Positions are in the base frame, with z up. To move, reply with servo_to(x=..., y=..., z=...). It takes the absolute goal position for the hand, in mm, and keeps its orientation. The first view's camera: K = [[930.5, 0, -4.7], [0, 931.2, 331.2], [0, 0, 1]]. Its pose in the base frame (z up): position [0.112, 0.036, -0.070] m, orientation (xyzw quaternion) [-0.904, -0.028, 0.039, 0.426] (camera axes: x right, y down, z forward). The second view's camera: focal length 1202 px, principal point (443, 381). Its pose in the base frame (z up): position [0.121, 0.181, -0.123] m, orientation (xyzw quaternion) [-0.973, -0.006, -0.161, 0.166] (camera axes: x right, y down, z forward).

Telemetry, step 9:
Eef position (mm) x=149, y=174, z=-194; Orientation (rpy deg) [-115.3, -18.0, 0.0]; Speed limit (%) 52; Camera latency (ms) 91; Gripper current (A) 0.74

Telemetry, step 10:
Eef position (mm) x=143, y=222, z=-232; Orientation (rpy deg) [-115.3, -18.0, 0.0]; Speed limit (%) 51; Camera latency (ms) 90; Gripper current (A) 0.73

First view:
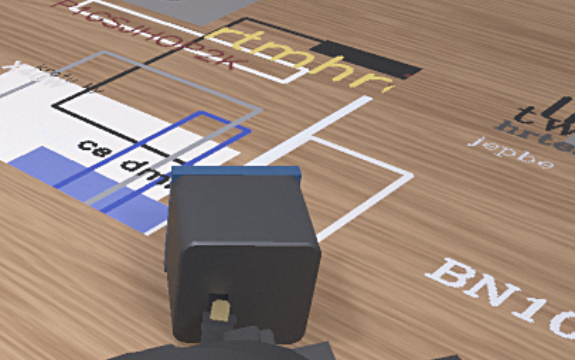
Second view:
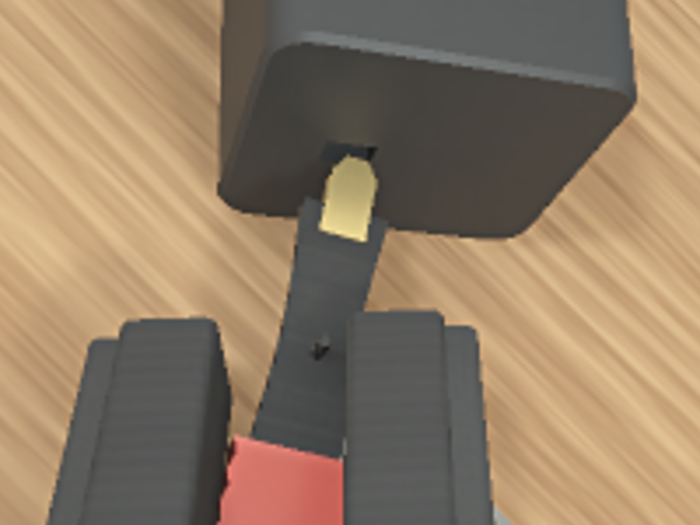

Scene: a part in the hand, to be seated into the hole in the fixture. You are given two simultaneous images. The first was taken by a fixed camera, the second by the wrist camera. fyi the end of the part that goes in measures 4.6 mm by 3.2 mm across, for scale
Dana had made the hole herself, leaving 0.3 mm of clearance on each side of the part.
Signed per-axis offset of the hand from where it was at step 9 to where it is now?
x=-6, y=48, z=-38
